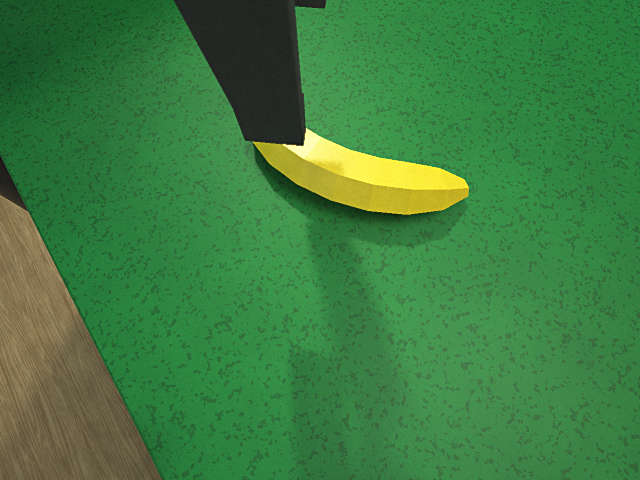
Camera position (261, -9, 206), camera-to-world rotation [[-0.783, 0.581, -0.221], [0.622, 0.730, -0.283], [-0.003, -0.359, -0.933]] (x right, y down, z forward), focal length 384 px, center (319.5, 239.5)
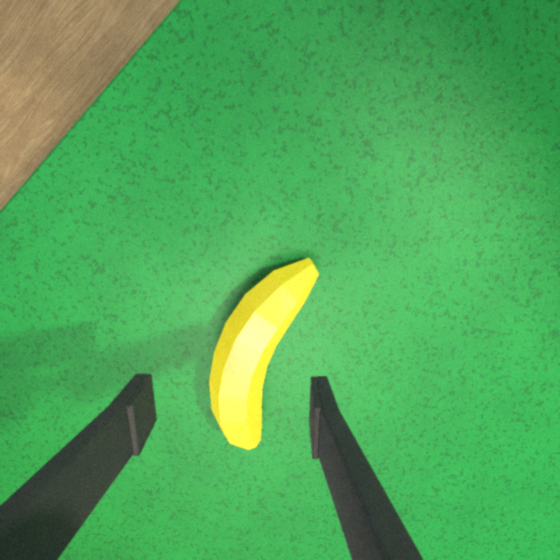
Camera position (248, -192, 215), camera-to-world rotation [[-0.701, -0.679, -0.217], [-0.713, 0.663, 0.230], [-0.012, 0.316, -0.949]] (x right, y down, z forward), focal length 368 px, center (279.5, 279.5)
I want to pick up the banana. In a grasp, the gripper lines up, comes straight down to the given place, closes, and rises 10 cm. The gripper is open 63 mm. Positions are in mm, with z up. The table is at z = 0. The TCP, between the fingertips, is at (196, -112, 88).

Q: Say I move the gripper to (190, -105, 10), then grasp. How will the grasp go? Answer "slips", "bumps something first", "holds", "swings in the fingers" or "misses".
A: holds
